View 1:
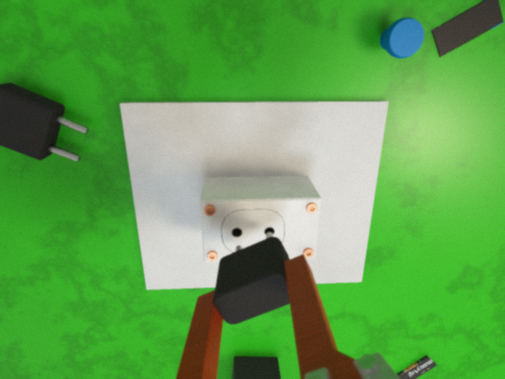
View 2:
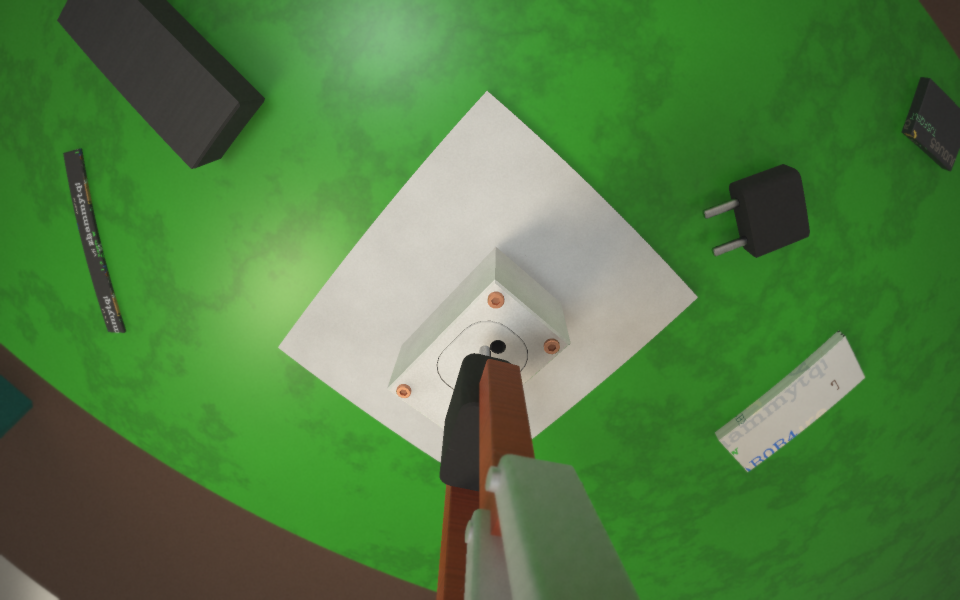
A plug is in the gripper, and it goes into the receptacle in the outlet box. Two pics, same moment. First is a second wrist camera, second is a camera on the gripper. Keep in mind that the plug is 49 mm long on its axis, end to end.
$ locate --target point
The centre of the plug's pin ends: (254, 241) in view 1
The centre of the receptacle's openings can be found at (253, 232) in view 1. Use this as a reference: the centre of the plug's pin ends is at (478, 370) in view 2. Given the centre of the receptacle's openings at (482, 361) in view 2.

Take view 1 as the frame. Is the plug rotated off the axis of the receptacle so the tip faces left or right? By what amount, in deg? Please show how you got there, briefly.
Tip at (254, 241)
30 mm back along its center line: (254, 274)
If it were straight, that would be at (257, 273)
The difference has a component of 3.7 px left
At about 2.08 px/mm, that's 3.7 / 2.08 = 1.8 mm
Its rear end leans asin(1.8 / 30) = 3° that way, so its tip points right
Final answer: right, 3°
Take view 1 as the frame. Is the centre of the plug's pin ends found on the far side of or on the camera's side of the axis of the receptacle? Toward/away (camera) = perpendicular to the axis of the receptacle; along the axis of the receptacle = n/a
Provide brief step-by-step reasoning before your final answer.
View 1: tip at (254, 241), receptacle at (253, 232)
View 2: tip at (478, 370), receptacle at (482, 361)
Let g be the gap along the axis, d the offset away from view 1's camera, and s the offset to the right in view 1
s ≈ -0.2 mm
In view 1 it looks 5.3 mm out along the axis: 0.49 g + 0.87 d = 5.3
In view 2 it looks 3.5 mm out along the axis: 0.53 g - 0.45 d + 0.71 s = 3.5
Solving: g = 8.1 mm, d = 1.5 mm
Final answer: far side
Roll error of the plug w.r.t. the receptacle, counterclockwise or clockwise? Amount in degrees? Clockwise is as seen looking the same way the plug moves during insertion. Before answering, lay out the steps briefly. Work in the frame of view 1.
Across its tip, its midline runs from (235, 249) to (272, 233)
Matched to the receptacle, that would run from (233, 241) to (274, 241)
So it's rolled about 26° counterclockwise
Final answer: counterclockwise, 26°
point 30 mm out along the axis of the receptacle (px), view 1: (256, 261)
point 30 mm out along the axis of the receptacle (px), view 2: (479, 407)
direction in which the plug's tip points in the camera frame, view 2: [0.00, -0.38, 0.92]
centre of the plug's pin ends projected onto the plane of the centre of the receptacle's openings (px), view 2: (479, 359)
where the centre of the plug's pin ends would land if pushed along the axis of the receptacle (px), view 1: (253, 234)
